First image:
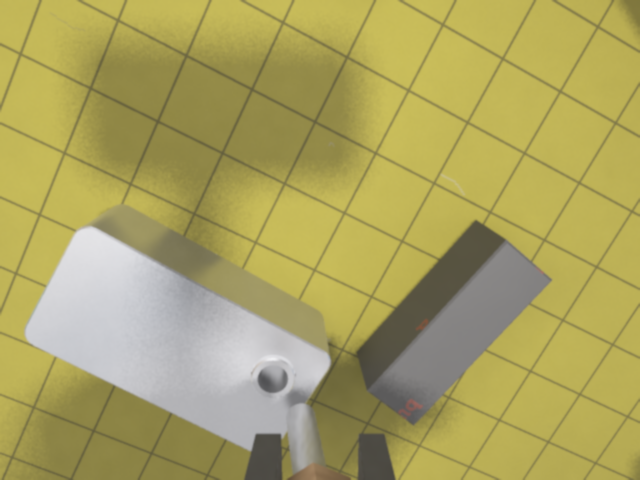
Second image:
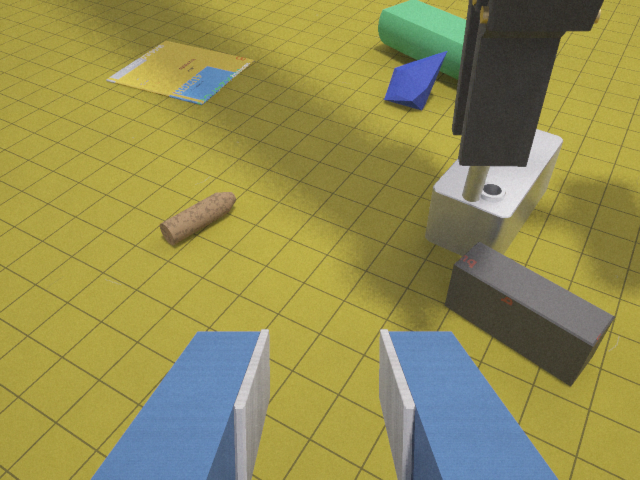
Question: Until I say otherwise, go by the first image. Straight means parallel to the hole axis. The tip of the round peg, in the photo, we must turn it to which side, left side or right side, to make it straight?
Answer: right
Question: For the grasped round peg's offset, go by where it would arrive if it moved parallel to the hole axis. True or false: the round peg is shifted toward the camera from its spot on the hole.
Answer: False
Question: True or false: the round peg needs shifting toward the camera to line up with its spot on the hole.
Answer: True
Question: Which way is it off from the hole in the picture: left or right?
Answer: Right
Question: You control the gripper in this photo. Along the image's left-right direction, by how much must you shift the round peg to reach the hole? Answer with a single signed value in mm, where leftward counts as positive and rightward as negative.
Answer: +7.2 mm
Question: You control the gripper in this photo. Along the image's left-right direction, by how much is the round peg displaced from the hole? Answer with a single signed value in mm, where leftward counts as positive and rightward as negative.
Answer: -7.2 mm
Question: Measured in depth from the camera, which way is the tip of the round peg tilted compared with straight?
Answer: Away from the camera
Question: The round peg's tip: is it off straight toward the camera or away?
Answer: Away, by 2°.
